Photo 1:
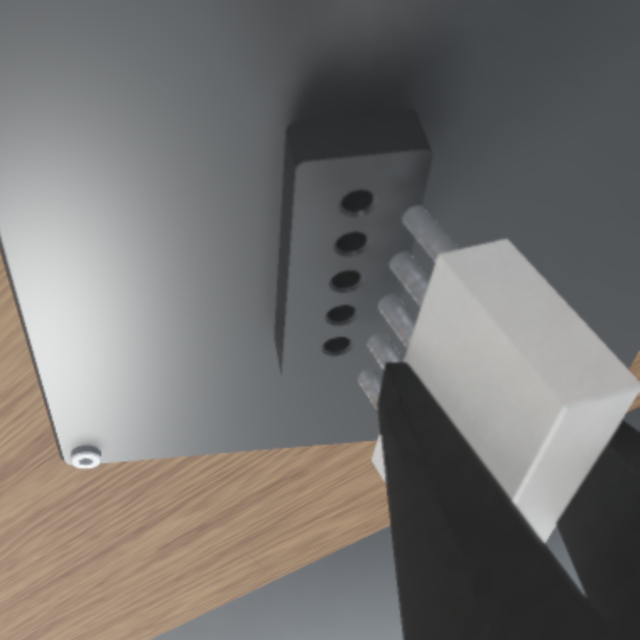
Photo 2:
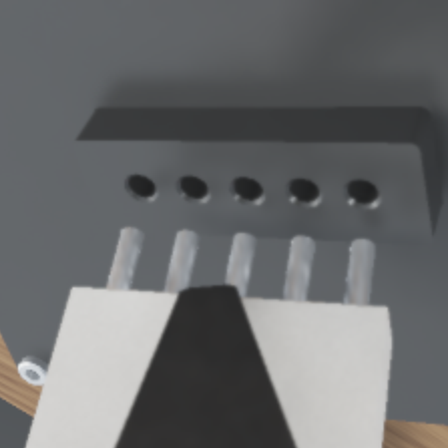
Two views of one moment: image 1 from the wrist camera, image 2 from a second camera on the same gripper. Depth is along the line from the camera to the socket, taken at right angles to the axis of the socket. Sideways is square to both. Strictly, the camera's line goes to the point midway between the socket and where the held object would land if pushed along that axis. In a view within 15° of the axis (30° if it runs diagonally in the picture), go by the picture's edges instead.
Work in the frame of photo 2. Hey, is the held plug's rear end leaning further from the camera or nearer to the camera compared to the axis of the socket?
Further

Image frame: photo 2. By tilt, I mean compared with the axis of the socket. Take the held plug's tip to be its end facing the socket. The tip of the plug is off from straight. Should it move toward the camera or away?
away

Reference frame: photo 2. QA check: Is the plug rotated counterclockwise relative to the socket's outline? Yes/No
No

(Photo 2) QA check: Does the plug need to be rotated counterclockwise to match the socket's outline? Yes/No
Yes

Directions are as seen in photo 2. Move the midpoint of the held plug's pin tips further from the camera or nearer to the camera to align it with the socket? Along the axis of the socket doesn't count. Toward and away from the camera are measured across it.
Nearer

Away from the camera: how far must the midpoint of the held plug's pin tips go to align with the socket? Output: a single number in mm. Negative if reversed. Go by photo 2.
-4.2

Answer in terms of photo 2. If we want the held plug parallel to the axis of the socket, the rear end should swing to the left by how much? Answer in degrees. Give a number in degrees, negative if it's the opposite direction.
10.9

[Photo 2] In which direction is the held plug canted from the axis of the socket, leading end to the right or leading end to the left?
Left
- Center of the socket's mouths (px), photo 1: (346, 281)
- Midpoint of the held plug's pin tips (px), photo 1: (388, 302)
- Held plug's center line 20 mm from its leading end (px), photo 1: (467, 410)
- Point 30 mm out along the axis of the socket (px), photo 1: (396, 467)
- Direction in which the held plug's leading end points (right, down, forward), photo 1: [-0.28, -0.67, 0.69]
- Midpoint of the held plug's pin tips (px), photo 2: (245, 239)
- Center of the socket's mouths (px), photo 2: (247, 191)
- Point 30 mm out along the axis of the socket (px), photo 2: (171, 356)
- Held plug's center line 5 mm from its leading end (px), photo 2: (239, 271)
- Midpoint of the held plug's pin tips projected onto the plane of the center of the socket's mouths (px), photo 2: (254, 218)
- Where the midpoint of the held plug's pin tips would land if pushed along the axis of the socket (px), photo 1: (381, 278)
